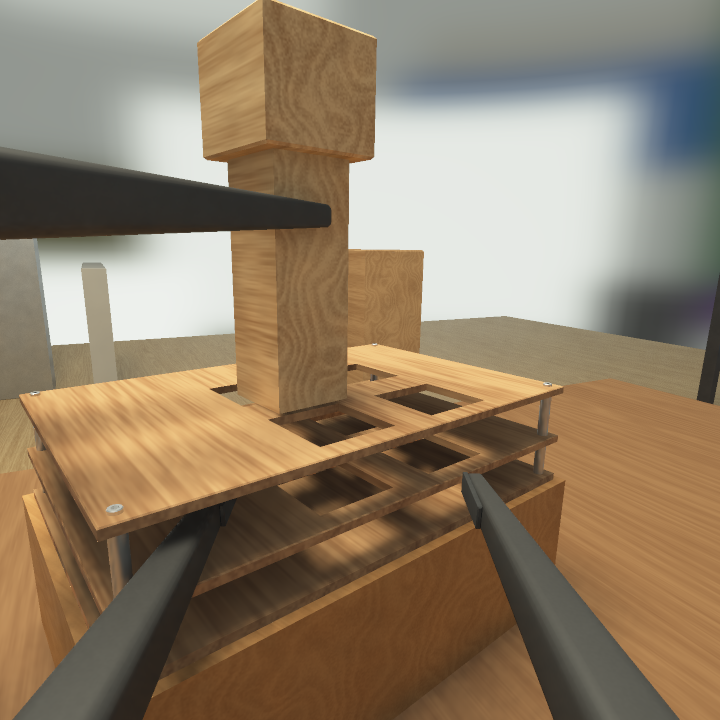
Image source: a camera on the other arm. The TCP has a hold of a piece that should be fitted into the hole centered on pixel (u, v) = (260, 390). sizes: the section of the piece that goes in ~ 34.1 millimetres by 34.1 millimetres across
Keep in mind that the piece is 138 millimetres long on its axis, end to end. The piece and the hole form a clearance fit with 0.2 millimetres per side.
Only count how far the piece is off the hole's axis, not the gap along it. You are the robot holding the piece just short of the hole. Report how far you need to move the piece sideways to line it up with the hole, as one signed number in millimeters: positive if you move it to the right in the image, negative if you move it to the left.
-13.8 mm
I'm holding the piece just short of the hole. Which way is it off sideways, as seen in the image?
Right.
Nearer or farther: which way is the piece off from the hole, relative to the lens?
Nearer
